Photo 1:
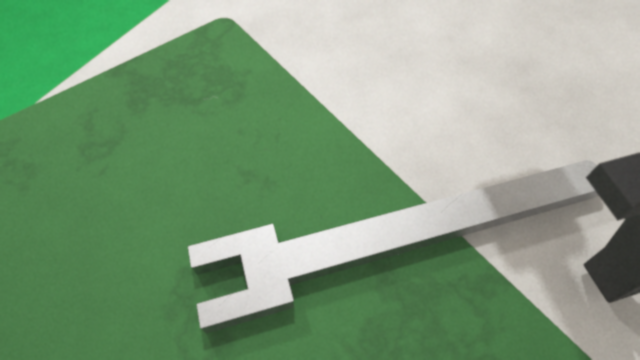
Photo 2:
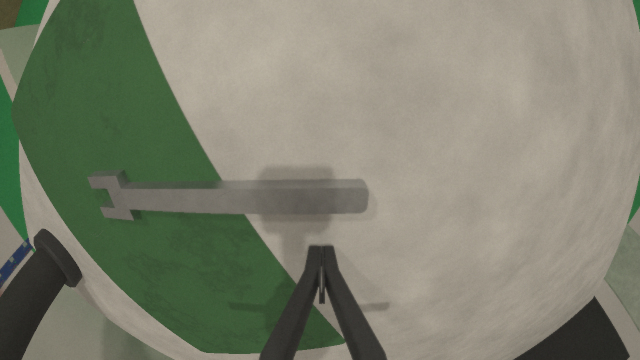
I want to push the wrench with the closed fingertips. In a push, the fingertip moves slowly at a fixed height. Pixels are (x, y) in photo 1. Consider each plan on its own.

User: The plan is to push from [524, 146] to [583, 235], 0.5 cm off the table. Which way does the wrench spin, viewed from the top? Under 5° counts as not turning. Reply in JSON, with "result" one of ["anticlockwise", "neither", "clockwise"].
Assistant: {"result": "clockwise"}

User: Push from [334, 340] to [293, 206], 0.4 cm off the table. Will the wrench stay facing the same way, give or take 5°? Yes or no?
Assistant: No
